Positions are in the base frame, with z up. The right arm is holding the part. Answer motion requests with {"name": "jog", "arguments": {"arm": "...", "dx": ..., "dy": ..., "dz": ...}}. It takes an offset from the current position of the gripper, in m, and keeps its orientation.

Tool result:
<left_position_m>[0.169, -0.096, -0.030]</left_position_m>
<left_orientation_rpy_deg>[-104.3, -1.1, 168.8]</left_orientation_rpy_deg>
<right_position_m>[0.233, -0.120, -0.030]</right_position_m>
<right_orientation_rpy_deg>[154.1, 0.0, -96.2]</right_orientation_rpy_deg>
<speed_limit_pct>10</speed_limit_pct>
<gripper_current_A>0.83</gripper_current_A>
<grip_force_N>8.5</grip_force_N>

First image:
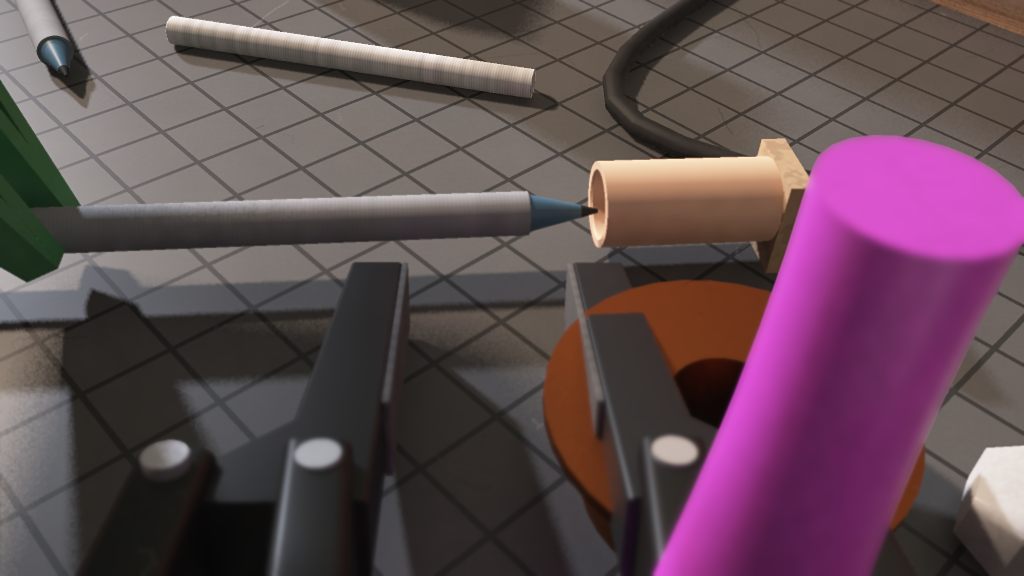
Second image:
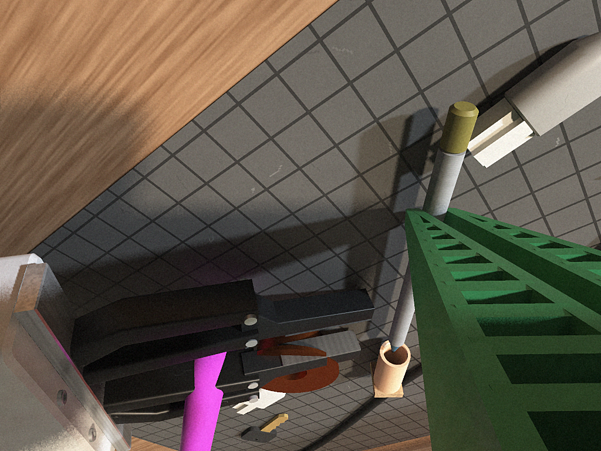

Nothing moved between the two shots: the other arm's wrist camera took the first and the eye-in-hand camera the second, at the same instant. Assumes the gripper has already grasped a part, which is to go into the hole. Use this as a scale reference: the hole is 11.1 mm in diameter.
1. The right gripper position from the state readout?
[0.233, -0.120, -0.030]
